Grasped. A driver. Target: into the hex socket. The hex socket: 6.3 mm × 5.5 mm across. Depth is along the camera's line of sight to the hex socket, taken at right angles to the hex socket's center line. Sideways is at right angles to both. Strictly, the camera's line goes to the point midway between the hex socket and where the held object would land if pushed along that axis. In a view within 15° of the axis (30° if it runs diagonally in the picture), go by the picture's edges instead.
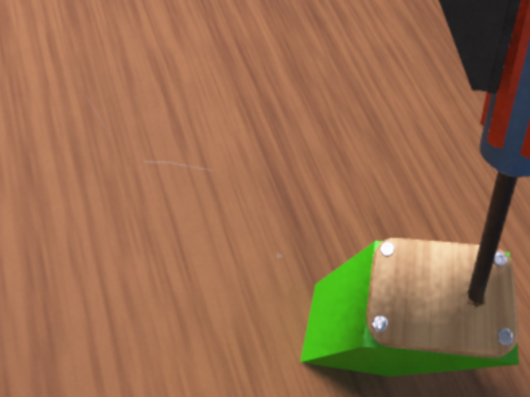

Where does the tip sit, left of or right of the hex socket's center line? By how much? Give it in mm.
left, 0.5 mm
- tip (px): (475, 296)
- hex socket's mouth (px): (476, 297)
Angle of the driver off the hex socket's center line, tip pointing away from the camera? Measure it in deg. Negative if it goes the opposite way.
-19.2
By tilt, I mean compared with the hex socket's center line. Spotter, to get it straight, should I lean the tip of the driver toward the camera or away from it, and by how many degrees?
Away from the camera, 19.2°
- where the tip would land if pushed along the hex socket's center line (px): (473, 299)
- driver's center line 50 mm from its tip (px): (502, 194)
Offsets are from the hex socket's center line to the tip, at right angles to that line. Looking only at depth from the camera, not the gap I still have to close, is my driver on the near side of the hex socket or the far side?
It's on the near side.
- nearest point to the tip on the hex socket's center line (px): (478, 293)
